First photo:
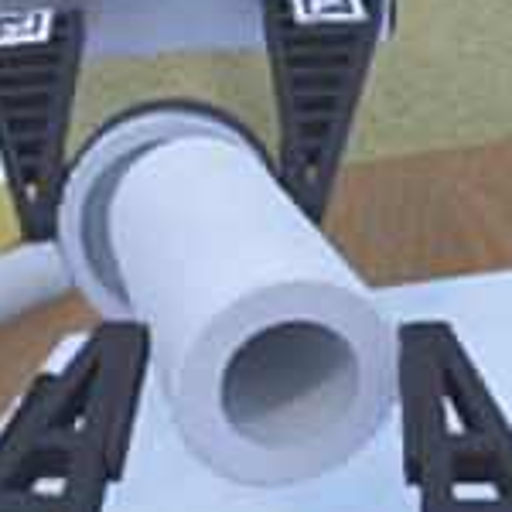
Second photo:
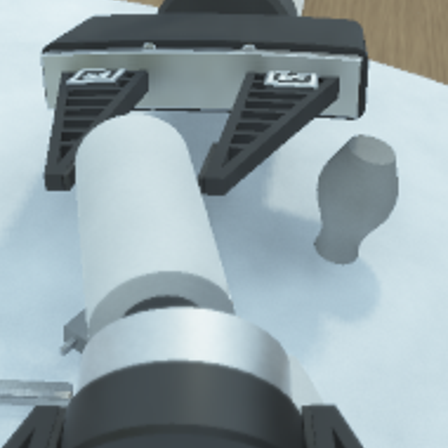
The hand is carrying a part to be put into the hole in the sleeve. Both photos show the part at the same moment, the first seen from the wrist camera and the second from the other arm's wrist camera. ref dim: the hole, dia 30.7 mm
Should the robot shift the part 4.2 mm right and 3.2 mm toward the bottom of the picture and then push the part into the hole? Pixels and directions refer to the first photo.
Not yet. That move goes the wrong way. Tilt the part's tail end 11° left and 8° toward the top of the picture, pivoting on its tip. Move the part 4.2 mm left and 3.2 mm toward the bottom of the picture. Then push it straight in.
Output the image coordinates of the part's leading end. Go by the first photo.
(193, 219)
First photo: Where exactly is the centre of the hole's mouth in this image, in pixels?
(169, 229)
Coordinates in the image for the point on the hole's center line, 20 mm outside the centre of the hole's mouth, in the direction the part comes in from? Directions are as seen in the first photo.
(165, 256)
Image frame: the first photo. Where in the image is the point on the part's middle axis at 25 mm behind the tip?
(226, 275)
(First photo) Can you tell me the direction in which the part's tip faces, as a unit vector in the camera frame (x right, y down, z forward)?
[-0.24, -0.45, 0.86]
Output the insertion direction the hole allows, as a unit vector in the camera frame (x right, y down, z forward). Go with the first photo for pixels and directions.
[-0.05, -0.34, 0.94]
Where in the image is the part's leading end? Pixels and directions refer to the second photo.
(162, 328)
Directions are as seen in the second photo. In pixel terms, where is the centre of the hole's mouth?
(185, 372)
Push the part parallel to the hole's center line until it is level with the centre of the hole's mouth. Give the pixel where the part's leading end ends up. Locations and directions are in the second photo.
(160, 362)
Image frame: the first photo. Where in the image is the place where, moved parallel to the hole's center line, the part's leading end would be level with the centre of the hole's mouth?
(194, 210)
